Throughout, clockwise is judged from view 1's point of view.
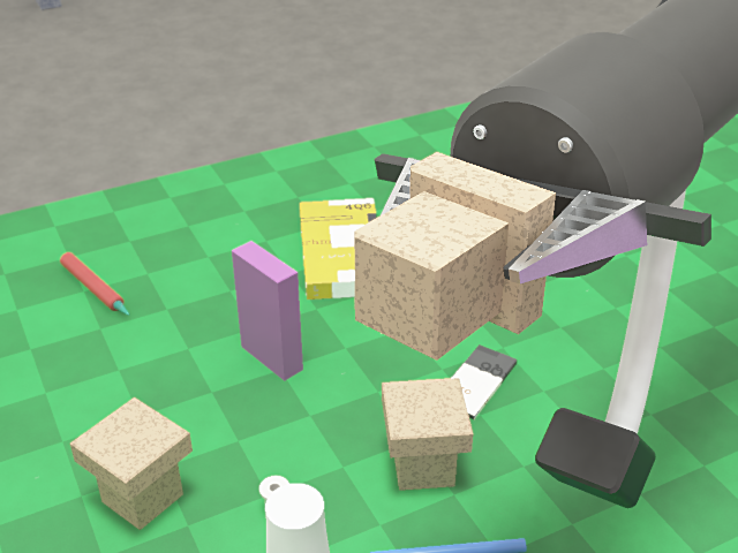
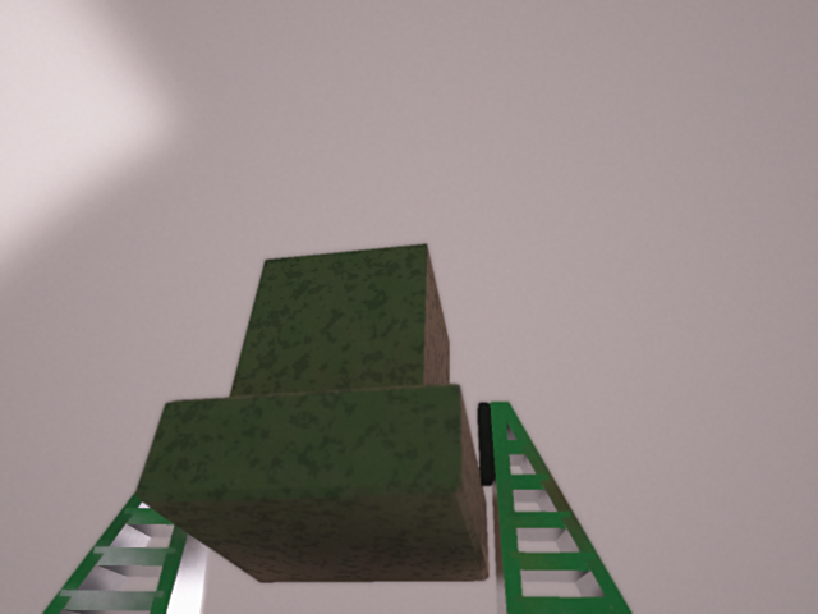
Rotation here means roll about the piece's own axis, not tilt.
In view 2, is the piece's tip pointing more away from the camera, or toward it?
Away
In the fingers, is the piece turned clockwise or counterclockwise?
Clockwise
